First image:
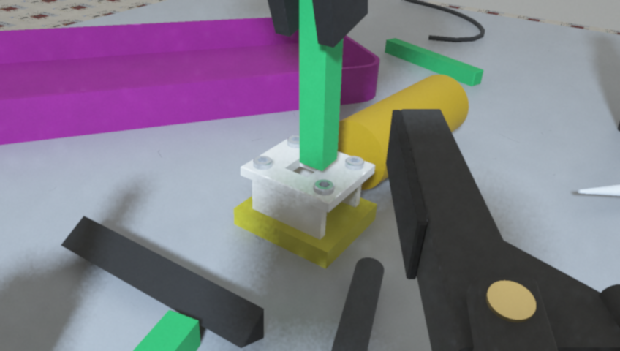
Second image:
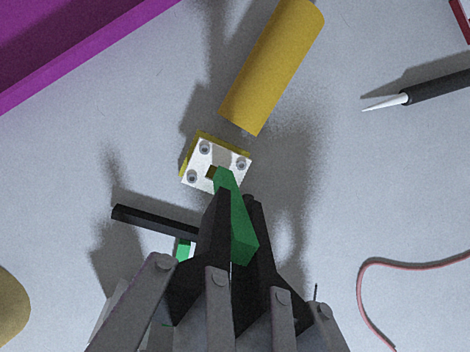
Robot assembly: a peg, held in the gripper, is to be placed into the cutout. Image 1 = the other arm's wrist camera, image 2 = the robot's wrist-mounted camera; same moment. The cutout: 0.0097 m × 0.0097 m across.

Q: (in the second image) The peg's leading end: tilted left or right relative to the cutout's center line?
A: Right
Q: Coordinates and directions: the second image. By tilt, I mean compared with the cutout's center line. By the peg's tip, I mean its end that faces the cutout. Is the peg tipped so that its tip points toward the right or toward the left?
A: Its tip points toward the right.
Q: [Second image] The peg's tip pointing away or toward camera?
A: toward
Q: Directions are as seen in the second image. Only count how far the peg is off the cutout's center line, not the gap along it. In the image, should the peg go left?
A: Yes
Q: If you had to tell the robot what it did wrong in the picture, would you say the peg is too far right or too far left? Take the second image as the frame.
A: I'd say it's too far right.
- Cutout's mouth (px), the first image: (303, 167)
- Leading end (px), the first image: (318, 161)
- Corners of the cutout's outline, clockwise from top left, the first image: (284, 168), (300, 157), (322, 166), (307, 177)
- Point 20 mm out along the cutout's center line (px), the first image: (306, 114)
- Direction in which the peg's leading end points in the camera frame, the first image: [-0.01, 0.82, 0.57]
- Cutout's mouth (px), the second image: (214, 173)
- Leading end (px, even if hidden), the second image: (222, 174)
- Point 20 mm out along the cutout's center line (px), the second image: (216, 183)
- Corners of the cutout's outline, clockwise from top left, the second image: (210, 164), (224, 170), (218, 183), (204, 177)
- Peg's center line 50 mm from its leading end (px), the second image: (231, 211)
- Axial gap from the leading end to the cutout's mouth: 2.6 mm
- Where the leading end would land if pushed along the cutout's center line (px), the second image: (221, 173)
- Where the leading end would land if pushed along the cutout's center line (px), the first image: (317, 168)
